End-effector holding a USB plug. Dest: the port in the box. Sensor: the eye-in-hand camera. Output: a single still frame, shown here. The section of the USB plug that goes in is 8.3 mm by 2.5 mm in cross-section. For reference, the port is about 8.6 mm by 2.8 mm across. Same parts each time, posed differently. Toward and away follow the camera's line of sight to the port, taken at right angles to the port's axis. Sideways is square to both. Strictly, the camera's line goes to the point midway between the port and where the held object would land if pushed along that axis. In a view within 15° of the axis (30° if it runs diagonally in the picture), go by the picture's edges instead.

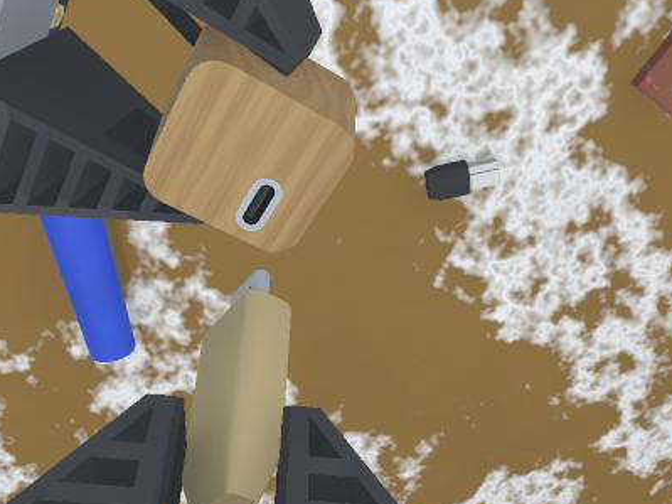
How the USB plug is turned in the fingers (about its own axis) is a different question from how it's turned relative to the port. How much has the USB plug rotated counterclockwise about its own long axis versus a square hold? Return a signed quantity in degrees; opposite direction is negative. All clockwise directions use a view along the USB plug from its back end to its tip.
-30

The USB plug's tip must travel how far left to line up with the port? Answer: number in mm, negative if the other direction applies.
0.6

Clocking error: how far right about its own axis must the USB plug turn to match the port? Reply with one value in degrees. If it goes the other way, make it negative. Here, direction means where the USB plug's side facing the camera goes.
-6

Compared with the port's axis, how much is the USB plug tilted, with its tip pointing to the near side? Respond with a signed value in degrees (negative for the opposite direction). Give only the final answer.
5

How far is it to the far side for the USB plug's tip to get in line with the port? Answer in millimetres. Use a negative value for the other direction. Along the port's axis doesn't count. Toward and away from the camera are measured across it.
1.5

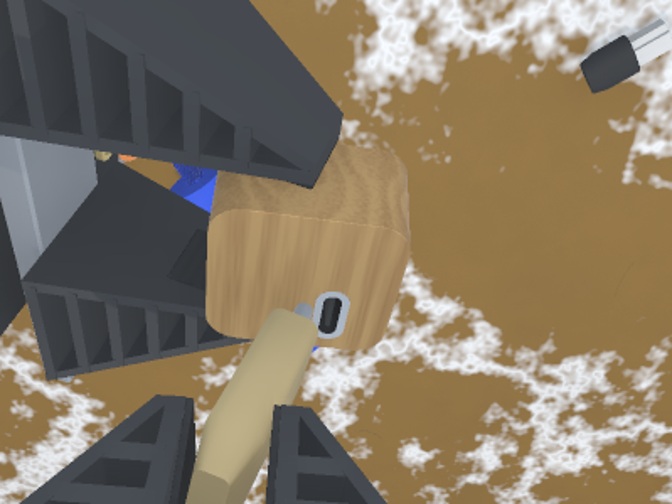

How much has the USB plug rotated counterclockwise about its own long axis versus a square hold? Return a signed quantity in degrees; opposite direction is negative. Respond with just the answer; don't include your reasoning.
-10

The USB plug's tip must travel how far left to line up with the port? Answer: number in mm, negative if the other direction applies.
-4.4

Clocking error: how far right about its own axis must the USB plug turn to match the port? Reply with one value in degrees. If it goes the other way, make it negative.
-6

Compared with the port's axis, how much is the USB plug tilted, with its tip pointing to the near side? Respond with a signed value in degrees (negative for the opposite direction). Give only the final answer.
-15

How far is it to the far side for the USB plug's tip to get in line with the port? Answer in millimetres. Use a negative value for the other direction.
0.9

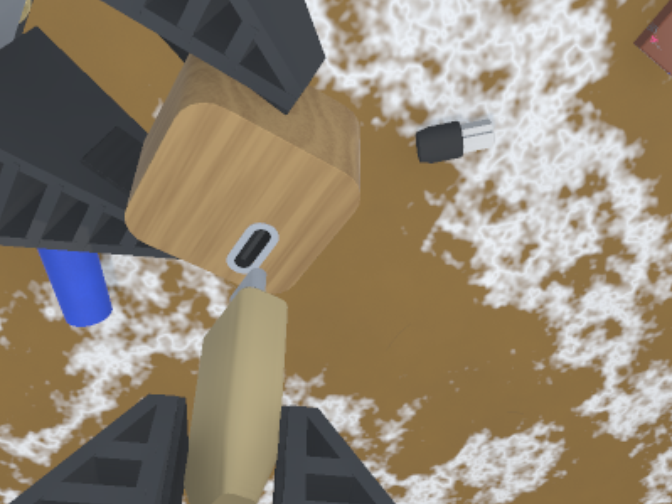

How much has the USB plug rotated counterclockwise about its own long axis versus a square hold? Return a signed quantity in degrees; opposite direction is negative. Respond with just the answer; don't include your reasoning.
-26

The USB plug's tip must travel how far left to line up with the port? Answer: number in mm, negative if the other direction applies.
0.0

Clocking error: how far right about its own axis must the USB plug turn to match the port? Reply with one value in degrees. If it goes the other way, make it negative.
0

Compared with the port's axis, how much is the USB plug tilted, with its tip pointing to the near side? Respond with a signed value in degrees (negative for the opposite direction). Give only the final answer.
0

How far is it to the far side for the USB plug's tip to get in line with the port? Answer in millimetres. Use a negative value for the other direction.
0.0

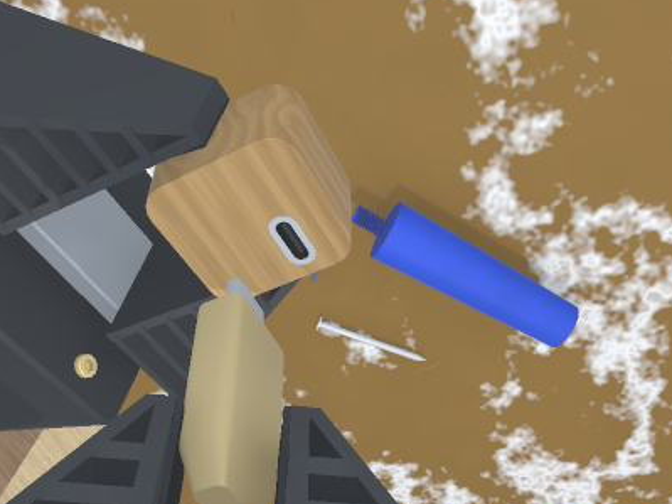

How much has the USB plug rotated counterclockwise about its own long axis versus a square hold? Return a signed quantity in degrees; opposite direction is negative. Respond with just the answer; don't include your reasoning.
31

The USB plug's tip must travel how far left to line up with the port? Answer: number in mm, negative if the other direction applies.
-6.5

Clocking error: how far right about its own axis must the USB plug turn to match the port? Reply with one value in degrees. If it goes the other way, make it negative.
-3

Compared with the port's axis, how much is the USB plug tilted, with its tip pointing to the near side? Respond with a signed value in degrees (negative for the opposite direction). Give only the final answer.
-3

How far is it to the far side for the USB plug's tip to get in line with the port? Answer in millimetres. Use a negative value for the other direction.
4.9

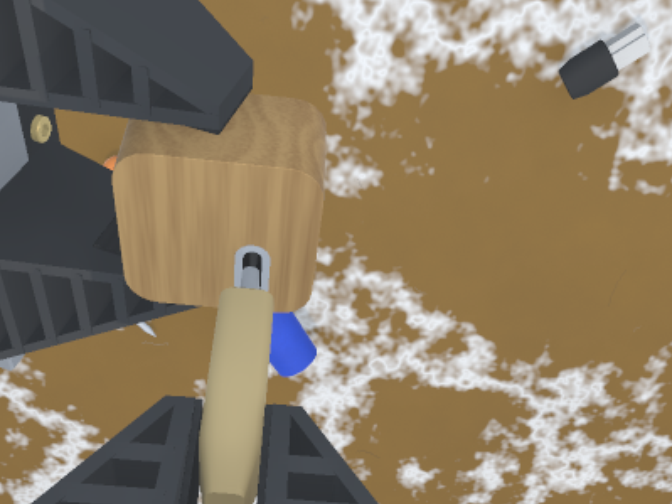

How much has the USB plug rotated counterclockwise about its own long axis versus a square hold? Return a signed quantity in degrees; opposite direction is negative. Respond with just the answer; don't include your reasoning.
0

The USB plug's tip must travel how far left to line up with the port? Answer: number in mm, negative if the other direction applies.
0.0

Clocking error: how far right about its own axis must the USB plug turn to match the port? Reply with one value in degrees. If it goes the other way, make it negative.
0

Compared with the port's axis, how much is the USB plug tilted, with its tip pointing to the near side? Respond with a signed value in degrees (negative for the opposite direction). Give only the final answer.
0

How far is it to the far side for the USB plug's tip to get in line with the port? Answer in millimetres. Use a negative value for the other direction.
0.0

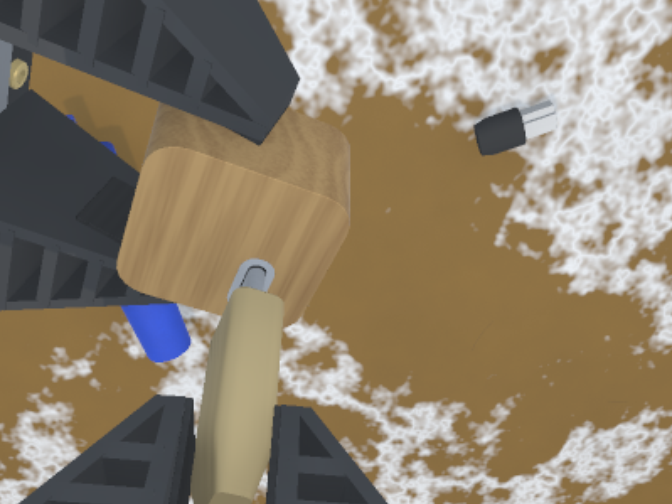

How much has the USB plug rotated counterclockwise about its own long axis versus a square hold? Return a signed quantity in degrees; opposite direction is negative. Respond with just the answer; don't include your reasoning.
-16

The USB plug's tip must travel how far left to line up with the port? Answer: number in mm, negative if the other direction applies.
0.0

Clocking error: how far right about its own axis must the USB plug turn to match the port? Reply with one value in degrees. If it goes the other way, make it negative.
0

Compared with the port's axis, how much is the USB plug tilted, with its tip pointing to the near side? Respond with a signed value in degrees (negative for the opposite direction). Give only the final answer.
0

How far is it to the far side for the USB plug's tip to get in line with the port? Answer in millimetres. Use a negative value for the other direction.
0.0

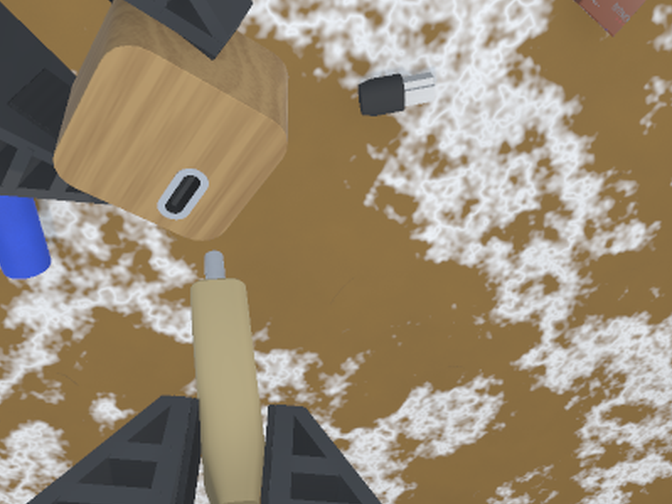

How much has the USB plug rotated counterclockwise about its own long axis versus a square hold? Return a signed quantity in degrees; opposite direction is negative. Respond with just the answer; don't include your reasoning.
-1

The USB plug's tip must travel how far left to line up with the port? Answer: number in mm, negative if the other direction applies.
5.5

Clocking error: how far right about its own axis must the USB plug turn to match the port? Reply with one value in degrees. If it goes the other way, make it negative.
29

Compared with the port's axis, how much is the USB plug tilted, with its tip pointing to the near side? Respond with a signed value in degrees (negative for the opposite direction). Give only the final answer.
3

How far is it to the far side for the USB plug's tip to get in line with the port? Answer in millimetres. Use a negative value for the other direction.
1.7

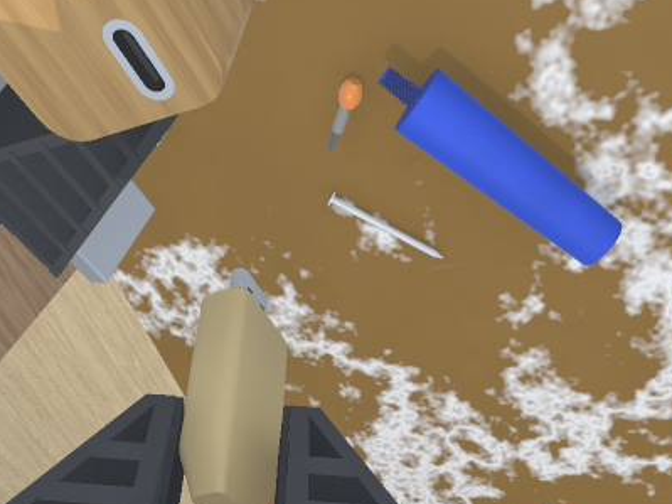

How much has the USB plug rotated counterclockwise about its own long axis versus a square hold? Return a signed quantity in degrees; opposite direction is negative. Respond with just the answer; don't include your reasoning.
30

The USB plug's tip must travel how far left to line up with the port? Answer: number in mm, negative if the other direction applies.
22.5

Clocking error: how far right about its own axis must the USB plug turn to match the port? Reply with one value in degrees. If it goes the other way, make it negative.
0

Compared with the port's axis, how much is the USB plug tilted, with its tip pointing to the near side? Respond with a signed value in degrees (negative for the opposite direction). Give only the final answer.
-9

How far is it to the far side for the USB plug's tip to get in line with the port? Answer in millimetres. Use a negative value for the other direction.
-23.6
